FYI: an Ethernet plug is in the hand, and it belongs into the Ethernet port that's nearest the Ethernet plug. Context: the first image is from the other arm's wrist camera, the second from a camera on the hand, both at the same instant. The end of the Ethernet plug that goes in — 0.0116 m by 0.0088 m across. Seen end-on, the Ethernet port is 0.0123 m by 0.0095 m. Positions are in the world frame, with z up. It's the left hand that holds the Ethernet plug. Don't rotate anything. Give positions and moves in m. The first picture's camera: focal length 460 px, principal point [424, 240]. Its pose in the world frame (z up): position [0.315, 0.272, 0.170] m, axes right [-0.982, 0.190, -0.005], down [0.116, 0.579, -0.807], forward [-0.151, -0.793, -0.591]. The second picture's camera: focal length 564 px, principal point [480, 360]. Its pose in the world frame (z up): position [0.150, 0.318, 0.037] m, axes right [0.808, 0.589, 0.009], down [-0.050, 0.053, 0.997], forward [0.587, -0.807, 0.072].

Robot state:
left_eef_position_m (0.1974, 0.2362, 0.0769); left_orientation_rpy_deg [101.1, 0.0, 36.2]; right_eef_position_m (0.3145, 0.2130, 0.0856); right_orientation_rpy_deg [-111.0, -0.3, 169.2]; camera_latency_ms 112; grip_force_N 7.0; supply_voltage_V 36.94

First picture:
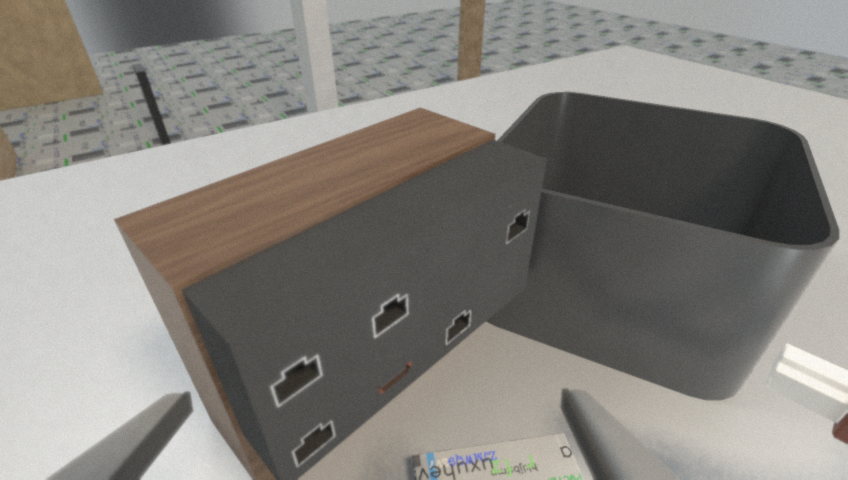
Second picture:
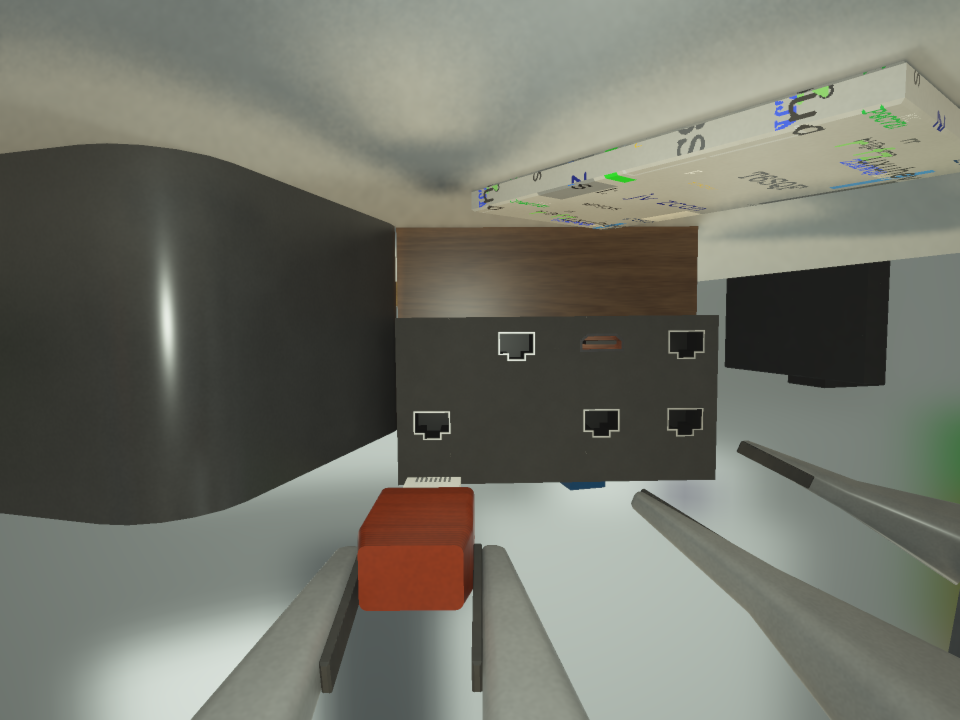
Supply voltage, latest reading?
36.94 V

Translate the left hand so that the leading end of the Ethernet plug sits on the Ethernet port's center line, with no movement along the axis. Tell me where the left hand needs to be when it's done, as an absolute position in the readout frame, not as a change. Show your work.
Now at (0.1974, 0.2362, 0.0769)
Move by (-0.0043, -0.0030, 0.0000)
x: 0.1974 - 0.0043 = 0.1931
y: 0.2362 - 0.0030 = 0.2332
z: 0.0769 + 0.0000 = 0.0769
So: (0.1931, 0.2332, 0.0769)
